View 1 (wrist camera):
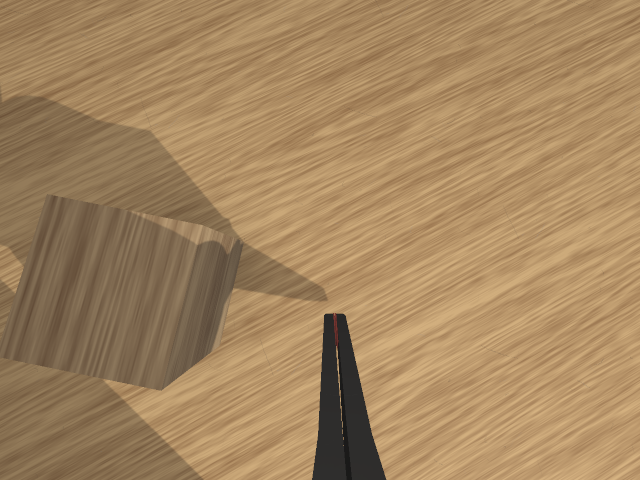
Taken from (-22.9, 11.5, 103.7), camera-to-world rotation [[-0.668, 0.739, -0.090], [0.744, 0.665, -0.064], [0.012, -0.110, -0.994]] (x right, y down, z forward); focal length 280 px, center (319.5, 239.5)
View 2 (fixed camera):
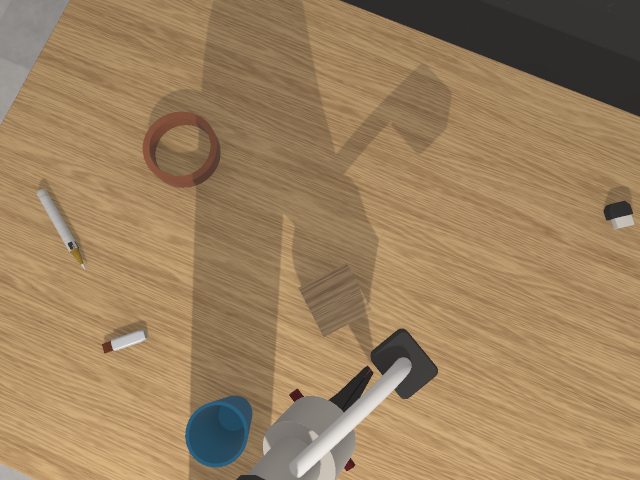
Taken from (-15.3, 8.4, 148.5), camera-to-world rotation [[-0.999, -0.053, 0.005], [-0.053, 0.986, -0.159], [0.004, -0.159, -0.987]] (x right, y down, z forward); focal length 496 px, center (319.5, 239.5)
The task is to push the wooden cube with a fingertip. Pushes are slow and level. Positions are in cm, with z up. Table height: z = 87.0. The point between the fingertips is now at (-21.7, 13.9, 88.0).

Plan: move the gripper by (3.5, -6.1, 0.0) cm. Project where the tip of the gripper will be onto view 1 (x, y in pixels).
(208, 288)

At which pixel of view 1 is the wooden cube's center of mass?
(150, 284)

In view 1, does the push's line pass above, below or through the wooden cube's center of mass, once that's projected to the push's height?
Through it

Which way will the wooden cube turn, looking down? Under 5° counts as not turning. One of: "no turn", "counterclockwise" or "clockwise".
no turn
